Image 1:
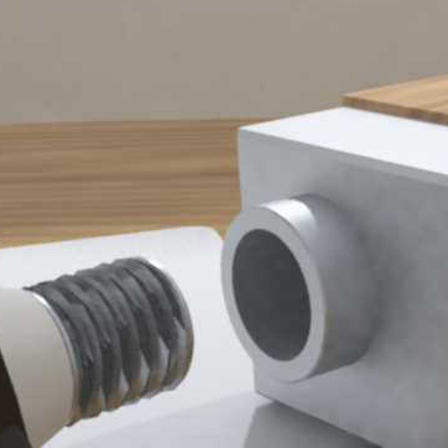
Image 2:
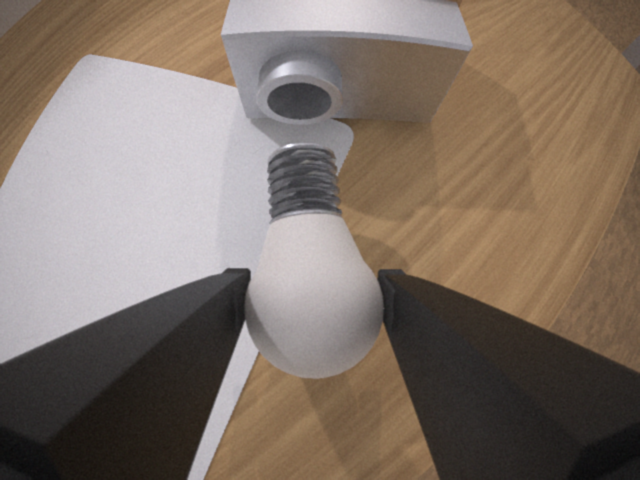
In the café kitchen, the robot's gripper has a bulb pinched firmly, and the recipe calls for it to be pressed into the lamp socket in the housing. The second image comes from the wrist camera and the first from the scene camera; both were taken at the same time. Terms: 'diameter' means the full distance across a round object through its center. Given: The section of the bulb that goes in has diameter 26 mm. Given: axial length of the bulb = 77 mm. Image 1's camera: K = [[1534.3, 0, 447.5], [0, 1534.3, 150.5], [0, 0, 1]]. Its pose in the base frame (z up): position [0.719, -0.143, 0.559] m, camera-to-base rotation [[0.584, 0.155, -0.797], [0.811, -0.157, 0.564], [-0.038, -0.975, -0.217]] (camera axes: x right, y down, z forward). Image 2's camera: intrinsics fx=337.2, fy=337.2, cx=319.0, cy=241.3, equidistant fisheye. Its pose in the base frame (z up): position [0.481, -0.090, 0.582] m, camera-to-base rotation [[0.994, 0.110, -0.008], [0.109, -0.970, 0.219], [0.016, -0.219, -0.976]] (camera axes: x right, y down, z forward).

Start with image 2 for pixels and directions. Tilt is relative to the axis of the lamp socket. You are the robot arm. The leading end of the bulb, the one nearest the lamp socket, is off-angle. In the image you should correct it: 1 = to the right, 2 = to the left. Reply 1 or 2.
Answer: 1
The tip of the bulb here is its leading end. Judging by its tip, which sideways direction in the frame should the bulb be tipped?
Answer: Right
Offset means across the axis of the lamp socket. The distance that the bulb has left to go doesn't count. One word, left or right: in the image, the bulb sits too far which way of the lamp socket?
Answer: right
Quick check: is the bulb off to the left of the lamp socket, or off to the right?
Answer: It's off to the right.
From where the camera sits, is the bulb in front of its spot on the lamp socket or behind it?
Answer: in front
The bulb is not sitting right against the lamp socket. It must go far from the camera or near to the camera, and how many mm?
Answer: Far from the camera, by 1.9 mm.
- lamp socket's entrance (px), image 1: (270, 295)
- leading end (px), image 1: (153, 321)
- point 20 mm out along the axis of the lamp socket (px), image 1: (182, 320)
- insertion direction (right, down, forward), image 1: [0.74, -0.17, 0.64]
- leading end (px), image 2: (301, 157)
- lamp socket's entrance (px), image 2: (299, 102)
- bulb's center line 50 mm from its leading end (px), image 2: (312, 295)
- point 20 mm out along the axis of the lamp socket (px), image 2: (297, 144)
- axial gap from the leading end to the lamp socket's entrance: 26.8 mm
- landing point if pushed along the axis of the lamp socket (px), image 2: (302, 99)
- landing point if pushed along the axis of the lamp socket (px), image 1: (274, 288)
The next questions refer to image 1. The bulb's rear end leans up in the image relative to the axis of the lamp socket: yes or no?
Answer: no
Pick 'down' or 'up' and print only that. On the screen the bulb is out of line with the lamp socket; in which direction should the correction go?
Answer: down
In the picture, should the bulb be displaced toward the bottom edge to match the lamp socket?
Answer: Yes
